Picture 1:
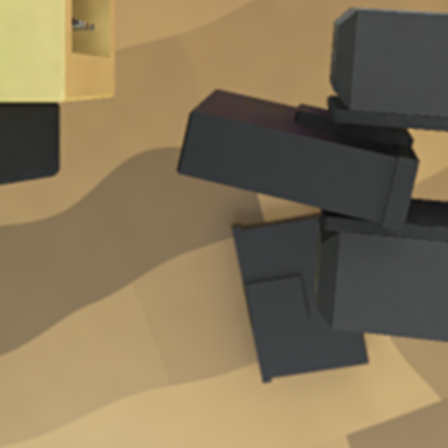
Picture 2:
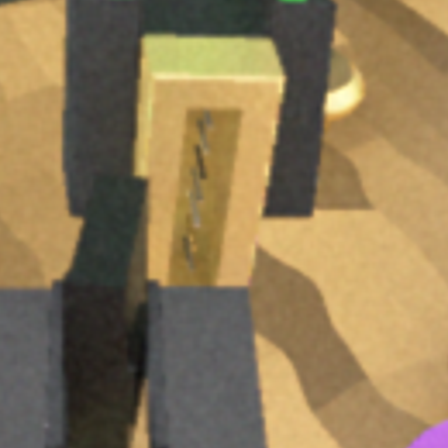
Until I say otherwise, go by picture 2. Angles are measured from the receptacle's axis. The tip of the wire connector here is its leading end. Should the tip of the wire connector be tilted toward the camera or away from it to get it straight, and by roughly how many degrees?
Toward the camera, 4°
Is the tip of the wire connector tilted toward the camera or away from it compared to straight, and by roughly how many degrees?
Away from the camera, 4°
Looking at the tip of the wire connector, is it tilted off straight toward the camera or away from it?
Away
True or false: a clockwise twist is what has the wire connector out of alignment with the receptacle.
False
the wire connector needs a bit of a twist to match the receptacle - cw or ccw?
cw
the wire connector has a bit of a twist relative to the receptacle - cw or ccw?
ccw
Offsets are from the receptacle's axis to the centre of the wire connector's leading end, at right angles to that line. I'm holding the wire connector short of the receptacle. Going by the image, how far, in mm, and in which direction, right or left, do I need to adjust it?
12 mm, right
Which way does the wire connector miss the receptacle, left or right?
left
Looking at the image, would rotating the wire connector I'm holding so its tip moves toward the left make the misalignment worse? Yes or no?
No
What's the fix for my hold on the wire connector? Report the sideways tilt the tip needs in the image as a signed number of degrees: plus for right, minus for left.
-12°
